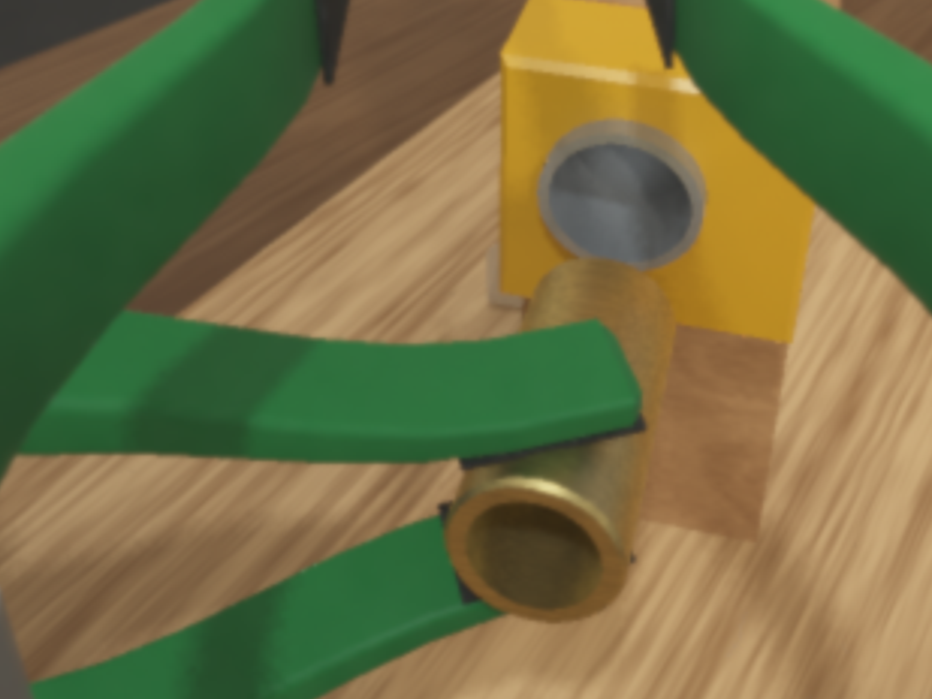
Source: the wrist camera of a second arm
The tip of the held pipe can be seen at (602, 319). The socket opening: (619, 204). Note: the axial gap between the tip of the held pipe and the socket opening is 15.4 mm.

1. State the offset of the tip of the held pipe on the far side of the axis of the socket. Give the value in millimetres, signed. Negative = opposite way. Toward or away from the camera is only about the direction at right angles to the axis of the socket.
+11.4
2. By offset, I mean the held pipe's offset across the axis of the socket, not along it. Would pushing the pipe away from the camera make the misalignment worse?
Yes
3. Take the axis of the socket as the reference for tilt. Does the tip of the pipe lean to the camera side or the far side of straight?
It leans to the far side, by 4.9°.
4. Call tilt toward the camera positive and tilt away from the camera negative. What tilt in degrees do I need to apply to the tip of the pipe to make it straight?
+4.9°
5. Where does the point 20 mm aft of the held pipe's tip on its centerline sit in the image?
(578, 402)
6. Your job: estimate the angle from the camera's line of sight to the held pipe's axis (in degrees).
38.4
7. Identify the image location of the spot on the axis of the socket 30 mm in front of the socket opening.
(584, 326)
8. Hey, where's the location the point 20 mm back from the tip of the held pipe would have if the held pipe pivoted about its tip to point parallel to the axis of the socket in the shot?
(577, 411)
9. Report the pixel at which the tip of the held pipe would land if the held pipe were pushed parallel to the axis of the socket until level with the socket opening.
(618, 259)
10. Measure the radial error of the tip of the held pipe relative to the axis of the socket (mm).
11.6
